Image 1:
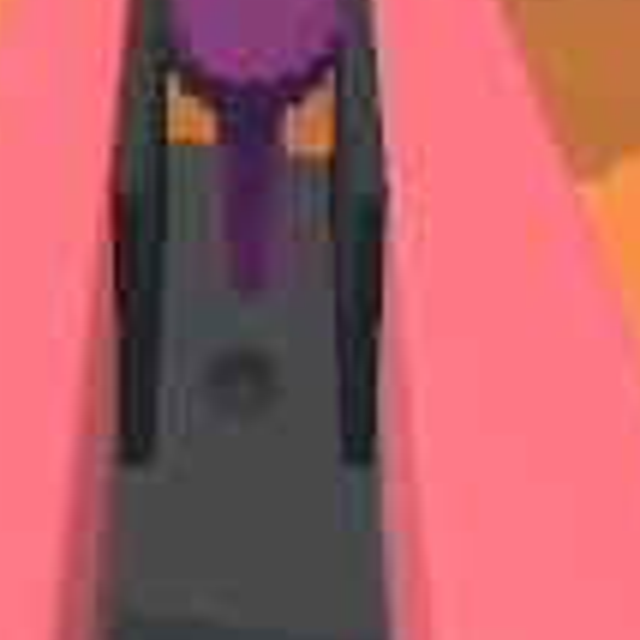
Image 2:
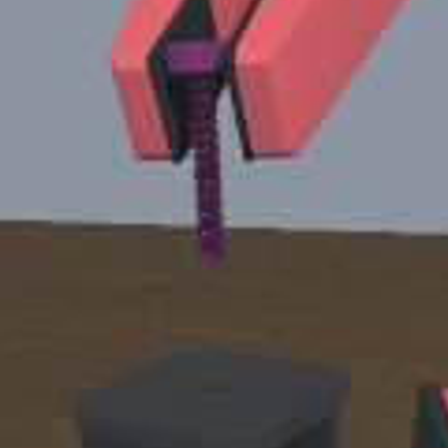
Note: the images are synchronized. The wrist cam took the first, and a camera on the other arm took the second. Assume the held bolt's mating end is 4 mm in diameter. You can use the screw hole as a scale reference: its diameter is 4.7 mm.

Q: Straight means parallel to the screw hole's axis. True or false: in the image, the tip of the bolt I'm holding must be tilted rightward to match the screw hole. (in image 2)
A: False
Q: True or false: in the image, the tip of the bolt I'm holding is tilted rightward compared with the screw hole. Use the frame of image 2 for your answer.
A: True
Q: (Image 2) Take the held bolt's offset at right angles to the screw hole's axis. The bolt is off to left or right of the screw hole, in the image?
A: Left
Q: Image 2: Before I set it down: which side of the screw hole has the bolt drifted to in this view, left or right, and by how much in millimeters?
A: Left, 1.0 millimeters
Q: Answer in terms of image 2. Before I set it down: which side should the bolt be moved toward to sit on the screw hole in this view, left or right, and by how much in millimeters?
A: Right, 1.0 millimeters
